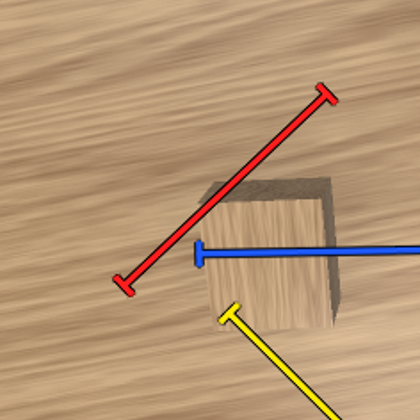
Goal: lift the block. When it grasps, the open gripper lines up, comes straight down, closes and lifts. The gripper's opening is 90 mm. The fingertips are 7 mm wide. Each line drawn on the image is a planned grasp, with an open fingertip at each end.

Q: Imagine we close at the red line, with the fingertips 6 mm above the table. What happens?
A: It slips out as the fingers close.
